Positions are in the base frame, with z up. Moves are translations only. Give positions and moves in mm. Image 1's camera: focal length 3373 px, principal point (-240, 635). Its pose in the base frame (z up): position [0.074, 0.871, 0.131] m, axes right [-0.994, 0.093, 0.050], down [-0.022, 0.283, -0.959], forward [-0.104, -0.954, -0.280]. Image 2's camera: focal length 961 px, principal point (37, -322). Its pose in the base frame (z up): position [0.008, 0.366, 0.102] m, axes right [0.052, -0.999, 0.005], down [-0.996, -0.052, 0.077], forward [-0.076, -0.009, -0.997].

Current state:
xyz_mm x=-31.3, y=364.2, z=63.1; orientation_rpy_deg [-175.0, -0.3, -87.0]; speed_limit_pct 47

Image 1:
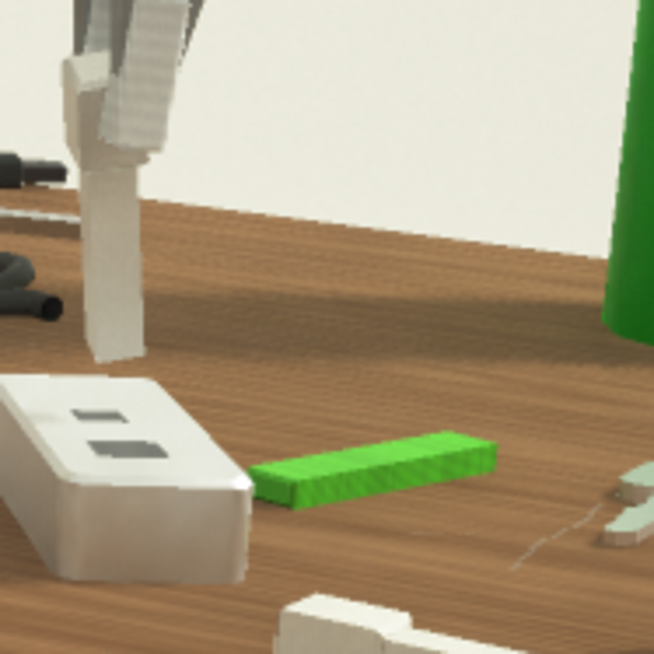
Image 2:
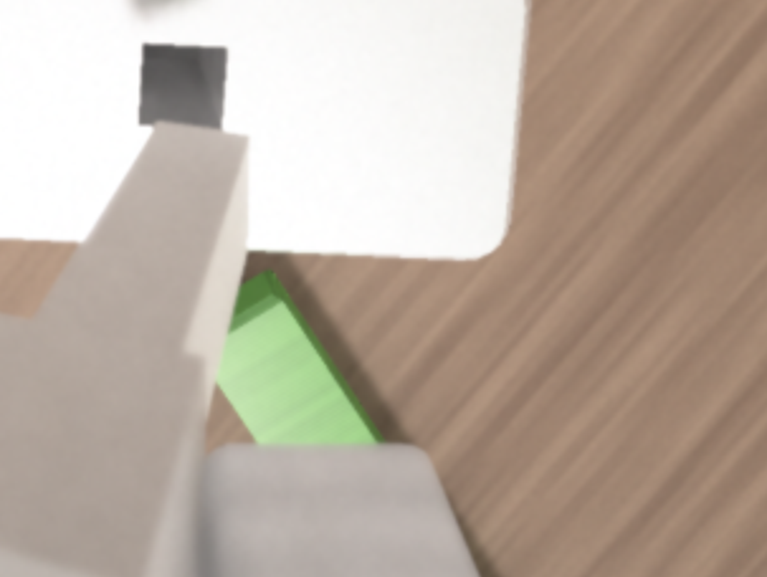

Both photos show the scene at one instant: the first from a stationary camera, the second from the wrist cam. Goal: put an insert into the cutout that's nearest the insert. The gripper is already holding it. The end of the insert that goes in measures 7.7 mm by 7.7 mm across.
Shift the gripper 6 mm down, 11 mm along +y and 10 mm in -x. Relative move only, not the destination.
x=-10.0, y=11.0, z=-6.0
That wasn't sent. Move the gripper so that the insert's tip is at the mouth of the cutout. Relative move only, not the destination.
x=1.7, y=0.0, z=-11.3
